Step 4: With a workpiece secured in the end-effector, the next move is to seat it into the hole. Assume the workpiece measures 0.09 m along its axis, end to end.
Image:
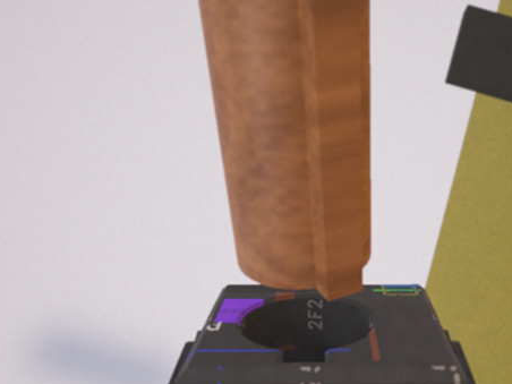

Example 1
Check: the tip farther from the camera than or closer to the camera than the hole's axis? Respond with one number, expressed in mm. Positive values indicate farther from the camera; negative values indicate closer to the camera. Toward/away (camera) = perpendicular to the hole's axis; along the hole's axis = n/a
-0.1

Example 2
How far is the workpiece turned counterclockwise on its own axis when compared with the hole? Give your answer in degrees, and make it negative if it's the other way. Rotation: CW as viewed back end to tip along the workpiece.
26

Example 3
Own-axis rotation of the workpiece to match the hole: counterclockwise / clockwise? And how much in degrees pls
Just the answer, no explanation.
26° clockwise

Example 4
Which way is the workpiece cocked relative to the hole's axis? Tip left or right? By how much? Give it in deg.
3° right

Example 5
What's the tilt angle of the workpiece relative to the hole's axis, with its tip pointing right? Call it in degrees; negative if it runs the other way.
3

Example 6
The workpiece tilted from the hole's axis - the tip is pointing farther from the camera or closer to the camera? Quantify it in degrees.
13° farther

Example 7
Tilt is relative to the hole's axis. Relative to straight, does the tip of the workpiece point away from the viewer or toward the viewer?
away
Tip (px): (304, 252)
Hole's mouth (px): (306, 318)
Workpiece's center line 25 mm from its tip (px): (296, 155)
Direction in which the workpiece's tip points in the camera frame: [0.04, 0.86, 0.52]
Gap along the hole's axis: 18.0 mm
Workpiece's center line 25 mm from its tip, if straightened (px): (302, 150)
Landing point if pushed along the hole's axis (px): (305, 319)
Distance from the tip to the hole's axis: 0.3 mm
